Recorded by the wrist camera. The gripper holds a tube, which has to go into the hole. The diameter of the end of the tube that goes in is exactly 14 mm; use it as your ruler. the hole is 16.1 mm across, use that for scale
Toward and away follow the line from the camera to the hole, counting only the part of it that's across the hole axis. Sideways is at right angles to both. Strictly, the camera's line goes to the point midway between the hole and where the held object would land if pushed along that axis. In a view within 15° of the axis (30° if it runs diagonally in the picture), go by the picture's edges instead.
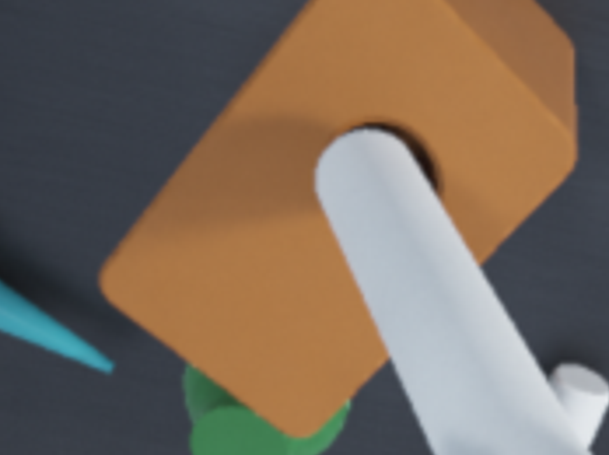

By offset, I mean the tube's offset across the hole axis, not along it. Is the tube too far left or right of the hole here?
left
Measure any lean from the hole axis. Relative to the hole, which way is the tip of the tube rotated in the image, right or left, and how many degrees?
Left, 23 degrees
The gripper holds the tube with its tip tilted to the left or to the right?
The tip is tilted to the left.
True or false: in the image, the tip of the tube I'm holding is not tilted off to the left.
False
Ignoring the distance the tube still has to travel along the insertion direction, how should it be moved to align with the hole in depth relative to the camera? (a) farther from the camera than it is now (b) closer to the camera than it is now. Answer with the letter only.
a
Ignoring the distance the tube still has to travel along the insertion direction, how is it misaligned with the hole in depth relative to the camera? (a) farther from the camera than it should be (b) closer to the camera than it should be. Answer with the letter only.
b
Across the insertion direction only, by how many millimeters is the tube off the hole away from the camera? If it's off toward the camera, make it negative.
-1.5 mm
